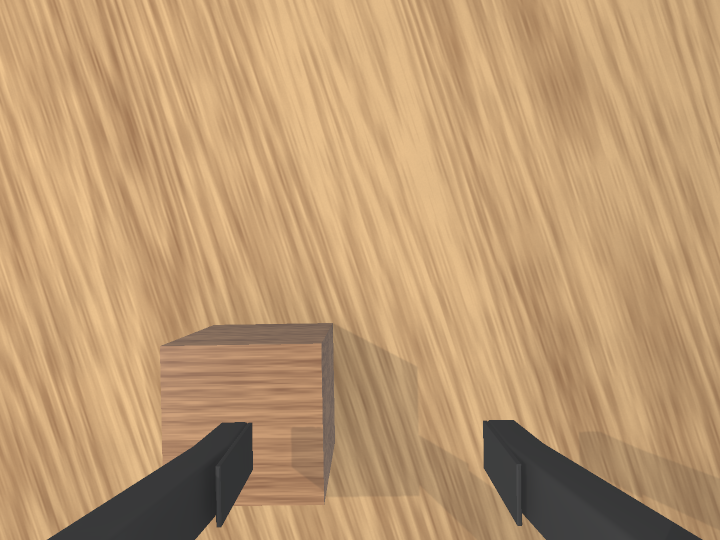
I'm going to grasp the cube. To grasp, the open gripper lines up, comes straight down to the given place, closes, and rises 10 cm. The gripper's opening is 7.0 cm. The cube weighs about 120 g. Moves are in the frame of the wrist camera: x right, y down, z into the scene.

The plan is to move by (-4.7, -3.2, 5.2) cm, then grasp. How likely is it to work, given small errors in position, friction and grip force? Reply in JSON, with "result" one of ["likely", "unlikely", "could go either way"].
{"result": "could go either way"}

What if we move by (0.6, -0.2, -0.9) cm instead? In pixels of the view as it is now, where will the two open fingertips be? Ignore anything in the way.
(266, 452) and (512, 450)

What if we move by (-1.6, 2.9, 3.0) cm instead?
(229, 493) and (419, 491)

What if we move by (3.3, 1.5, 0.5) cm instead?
(361, 486) and (584, 484)

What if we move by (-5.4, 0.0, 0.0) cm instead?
(75, 445) and (304, 444)

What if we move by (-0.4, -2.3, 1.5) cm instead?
(252, 361) and (460, 359)

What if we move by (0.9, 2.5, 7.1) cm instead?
(307, 440) and (459, 438)
